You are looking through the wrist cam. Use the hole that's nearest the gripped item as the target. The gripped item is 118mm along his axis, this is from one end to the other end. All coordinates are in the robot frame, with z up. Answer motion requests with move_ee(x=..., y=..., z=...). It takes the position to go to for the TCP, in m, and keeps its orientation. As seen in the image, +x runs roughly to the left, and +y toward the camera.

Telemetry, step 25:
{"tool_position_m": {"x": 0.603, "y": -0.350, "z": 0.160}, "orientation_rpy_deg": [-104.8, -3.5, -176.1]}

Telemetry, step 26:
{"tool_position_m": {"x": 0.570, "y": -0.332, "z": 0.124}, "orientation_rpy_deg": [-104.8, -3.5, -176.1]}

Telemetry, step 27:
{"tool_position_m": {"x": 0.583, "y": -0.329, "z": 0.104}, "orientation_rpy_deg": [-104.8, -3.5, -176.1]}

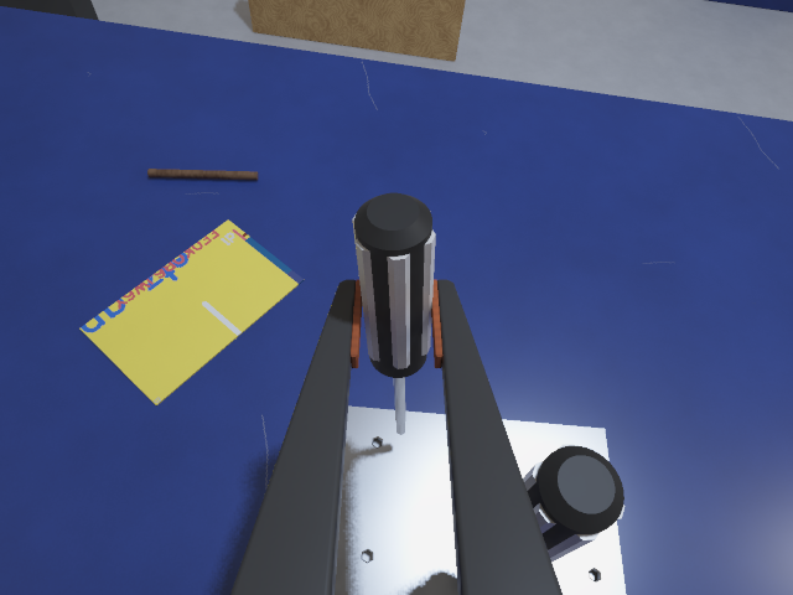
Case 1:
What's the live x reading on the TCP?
0.583
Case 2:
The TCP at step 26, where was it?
{"x": 0.570, "y": -0.332, "z": 0.124}
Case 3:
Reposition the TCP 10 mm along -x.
move_ee(x=0.573, y=-0.329, z=0.104)
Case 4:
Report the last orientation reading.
[-104.8, -3.5, -176.1]
